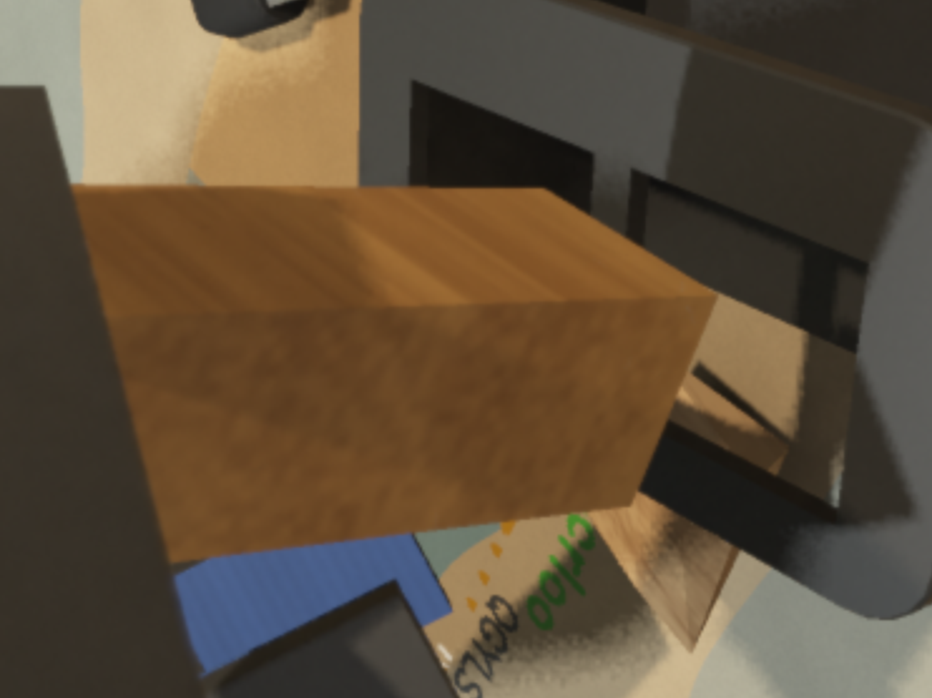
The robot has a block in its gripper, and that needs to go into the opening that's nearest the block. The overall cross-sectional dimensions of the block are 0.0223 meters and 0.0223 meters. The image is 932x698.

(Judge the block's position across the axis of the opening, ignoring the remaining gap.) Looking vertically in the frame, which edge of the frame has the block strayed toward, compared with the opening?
The top edge

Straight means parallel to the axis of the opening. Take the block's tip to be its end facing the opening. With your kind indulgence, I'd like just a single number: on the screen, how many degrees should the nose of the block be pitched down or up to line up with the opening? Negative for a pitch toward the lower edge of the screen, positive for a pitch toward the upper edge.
+12.3°

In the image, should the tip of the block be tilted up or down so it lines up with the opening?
up

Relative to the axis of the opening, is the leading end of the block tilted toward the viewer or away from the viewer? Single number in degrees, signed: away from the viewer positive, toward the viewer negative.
10.7

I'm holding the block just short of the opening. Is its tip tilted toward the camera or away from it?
Away from the camera.

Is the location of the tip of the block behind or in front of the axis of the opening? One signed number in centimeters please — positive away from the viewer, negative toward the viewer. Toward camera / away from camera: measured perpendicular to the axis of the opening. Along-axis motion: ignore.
-0.28

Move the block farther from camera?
Yes

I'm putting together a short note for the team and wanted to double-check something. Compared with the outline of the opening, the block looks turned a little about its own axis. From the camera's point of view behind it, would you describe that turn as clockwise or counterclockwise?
Clockwise

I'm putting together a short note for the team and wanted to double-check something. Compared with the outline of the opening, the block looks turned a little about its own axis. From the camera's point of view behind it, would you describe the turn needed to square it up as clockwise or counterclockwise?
Counterclockwise

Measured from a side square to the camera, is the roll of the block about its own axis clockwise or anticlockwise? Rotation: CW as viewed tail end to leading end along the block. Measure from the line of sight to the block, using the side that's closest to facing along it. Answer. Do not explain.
clockwise

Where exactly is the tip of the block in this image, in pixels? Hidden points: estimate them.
(590, 343)

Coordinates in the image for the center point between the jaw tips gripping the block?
(15, 307)

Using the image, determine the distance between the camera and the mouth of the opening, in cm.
21.4 cm

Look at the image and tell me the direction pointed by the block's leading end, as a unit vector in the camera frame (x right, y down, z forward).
[0.83, 0.00, 0.55]

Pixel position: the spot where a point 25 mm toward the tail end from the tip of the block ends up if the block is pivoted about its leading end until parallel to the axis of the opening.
(390, 425)

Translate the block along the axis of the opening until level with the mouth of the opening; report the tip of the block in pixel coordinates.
(727, 288)
